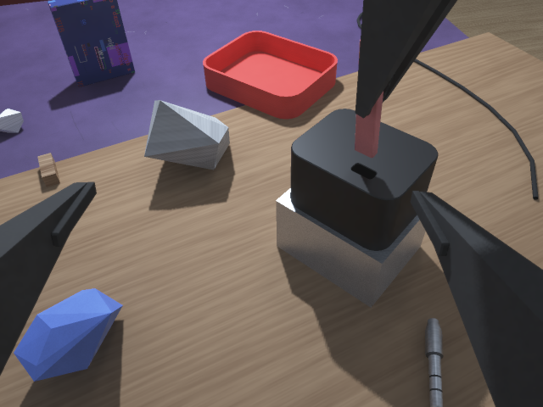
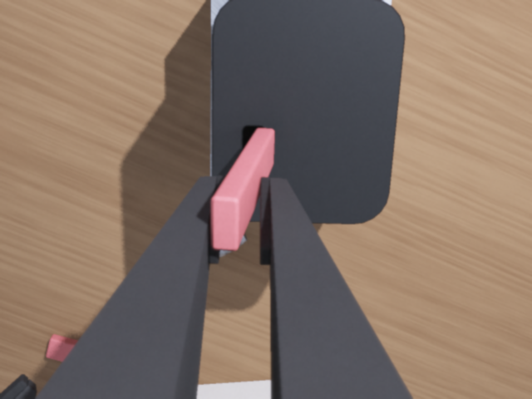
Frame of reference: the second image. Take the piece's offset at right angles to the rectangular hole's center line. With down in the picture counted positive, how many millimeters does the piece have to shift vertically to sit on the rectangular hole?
2 mm
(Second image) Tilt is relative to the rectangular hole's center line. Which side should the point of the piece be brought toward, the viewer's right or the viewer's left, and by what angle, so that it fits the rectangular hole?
The viewer's left, 8°
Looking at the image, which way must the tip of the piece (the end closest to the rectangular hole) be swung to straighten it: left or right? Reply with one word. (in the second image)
left
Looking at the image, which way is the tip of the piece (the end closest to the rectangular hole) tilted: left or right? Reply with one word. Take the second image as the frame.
right
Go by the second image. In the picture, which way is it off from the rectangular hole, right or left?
right
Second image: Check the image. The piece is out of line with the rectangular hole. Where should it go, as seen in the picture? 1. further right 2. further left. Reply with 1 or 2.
2
